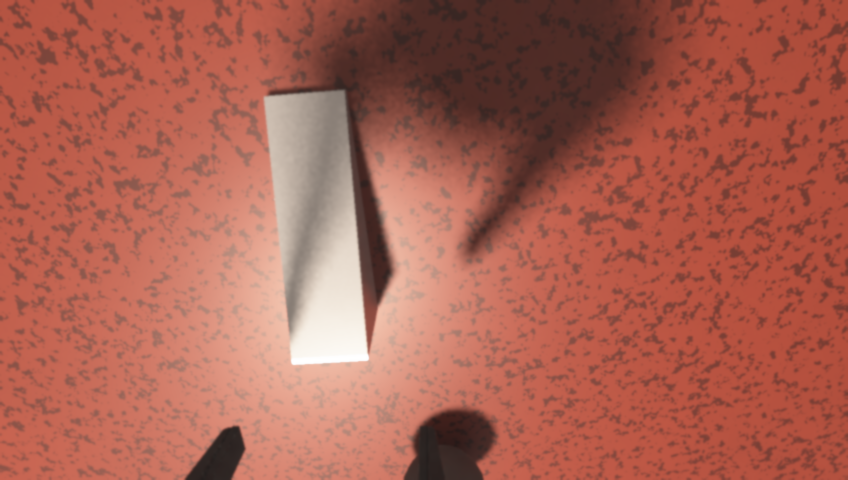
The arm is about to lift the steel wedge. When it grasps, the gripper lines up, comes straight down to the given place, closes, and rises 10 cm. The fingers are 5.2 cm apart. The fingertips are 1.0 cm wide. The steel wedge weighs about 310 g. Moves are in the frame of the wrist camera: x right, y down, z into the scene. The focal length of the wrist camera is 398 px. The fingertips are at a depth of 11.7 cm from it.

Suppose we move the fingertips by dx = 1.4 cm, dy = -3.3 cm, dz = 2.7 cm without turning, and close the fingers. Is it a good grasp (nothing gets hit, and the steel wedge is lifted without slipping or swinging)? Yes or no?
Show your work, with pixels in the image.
Open fingertips: (315, 309) and (458, 308)
Their height above the table: 1.8 cm
Way in: a finger hits the steel wedge at (308, 335).
Answer: No

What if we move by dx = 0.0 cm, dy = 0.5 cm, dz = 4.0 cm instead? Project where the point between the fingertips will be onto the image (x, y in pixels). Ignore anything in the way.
(354, 398)

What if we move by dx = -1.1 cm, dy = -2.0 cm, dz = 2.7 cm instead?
(317, 345)
